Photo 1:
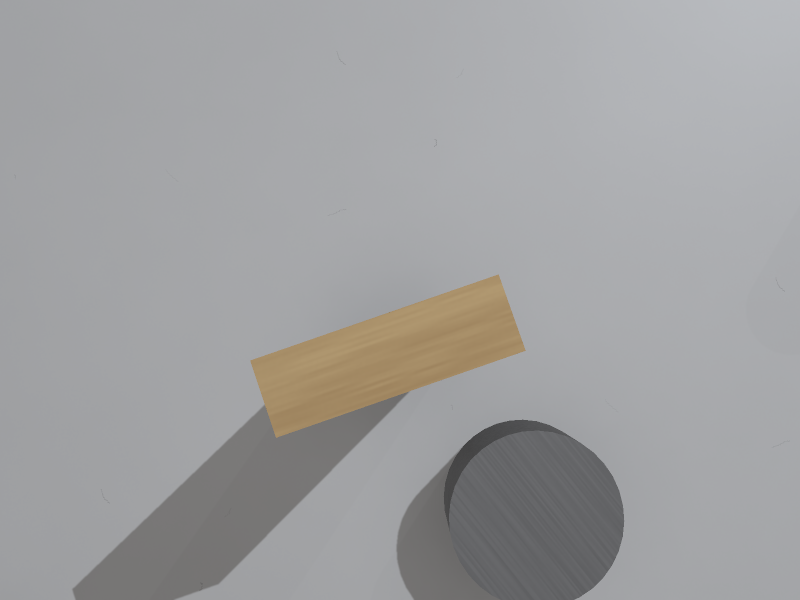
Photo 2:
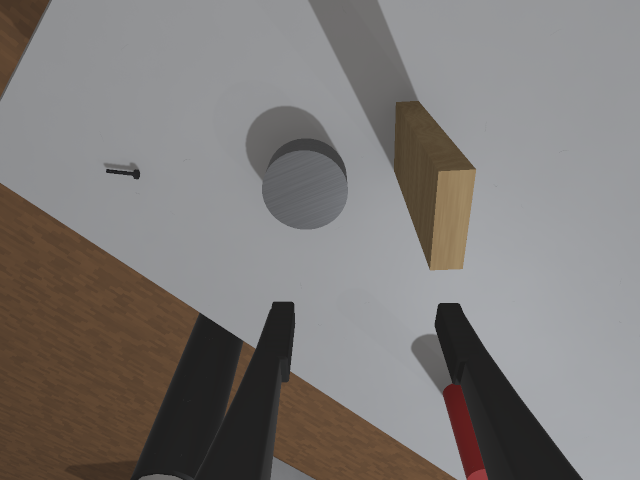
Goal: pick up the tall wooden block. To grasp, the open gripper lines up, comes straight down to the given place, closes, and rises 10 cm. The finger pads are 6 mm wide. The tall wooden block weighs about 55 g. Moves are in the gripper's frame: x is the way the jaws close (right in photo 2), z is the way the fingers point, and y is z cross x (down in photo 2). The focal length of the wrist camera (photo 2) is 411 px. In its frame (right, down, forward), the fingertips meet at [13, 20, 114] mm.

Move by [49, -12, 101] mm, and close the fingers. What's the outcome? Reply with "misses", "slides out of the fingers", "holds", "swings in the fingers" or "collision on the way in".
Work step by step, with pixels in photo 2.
Open fingertips: [414, 154] and [497, 154]
Their height above the table: 96 mm
Way in: clear.
The fingers overlap it by 31 mm from their tips.
Width at the pads: 15 mm
Once gripped, the pads press on it head-on.
Weight: about 55 g
Center of mass: [423, 170], 21 mm horizontally from the middle of where it's gripped
The pads can hold that.
Answer: holds
